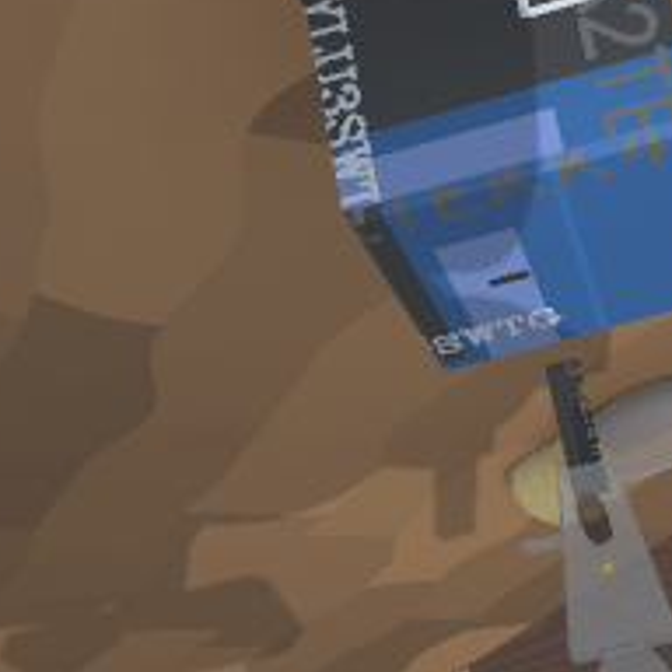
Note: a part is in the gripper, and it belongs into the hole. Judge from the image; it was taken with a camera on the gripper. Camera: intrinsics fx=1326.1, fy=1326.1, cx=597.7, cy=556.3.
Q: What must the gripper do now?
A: Tilt the part's rear end 5 degrees towards the camera, pivoting on its leading end. Turn it 2 degrees counterclockwise, as seen from its rear end. Move the part 3.7 mm left and 5.4 mm away from the camera. Then push it straight in.
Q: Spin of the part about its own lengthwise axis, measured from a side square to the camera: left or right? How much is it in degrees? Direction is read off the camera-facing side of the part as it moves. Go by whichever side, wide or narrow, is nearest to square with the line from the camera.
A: Unclear from this view: somewhere between 10 degrees left and 36 degrees right. A closer look or another angle would help.
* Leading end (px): (561, 362)
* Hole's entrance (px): (509, 278)
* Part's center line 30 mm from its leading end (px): (622, 628)
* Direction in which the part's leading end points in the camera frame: [-0.21, -0.95, 0.22]
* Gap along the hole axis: 14.5 mm
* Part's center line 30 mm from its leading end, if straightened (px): (621, 623)
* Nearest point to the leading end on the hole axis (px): (534, 390)
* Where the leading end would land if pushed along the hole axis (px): (535, 248)
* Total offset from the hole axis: 6.5 mm
